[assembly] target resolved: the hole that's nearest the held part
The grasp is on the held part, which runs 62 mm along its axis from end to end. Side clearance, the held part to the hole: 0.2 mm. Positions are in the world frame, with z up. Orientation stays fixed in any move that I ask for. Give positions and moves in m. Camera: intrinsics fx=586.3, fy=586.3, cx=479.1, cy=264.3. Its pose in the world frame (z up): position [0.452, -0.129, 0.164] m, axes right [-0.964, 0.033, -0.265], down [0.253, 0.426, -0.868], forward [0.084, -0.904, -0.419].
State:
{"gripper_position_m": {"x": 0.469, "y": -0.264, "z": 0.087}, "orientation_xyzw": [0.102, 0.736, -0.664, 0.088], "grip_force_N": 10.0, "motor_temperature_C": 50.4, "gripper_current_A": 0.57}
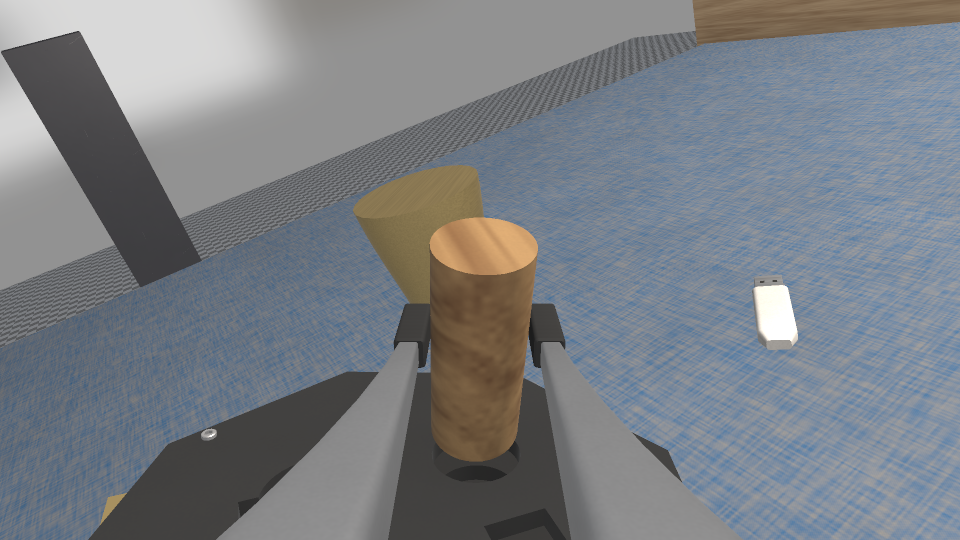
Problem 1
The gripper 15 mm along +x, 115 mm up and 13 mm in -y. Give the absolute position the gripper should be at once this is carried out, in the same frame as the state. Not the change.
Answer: {"x": 0.484, "y": -0.277, "z": 0.202}
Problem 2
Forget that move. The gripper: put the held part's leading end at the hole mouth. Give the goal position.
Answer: {"x": 0.470, "y": -0.259, "z": 0.081}
